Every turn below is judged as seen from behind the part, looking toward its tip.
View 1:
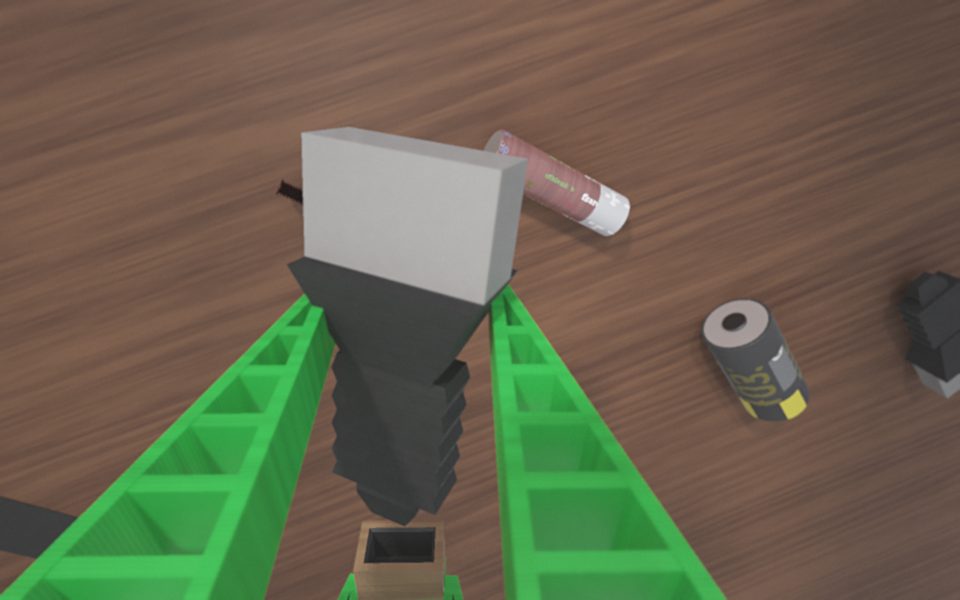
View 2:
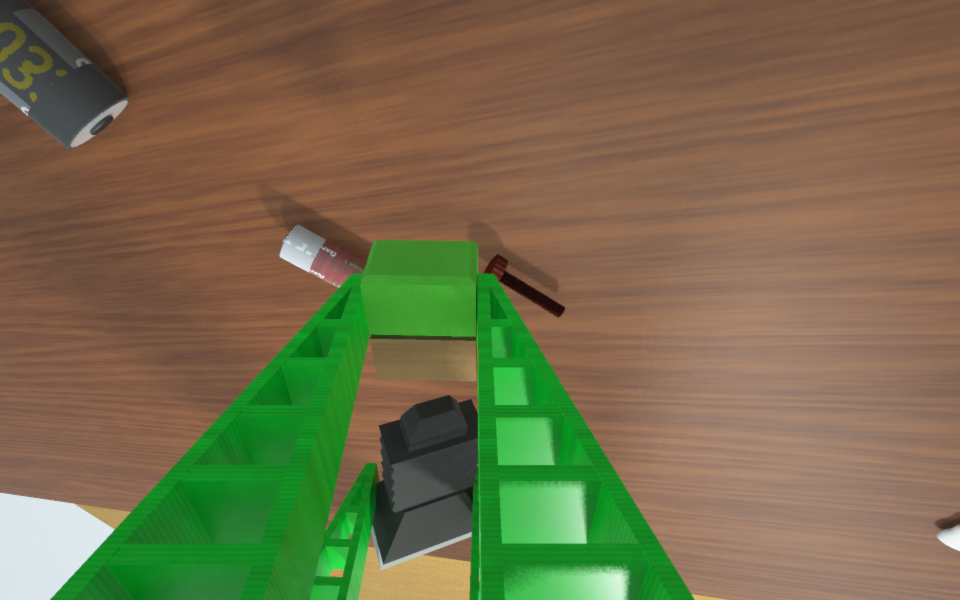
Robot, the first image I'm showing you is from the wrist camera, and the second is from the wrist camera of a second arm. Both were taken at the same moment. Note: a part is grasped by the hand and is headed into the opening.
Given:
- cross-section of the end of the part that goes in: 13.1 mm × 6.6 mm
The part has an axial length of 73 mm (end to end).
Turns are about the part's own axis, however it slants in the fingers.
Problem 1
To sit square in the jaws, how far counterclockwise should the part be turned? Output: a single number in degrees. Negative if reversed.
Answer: +23
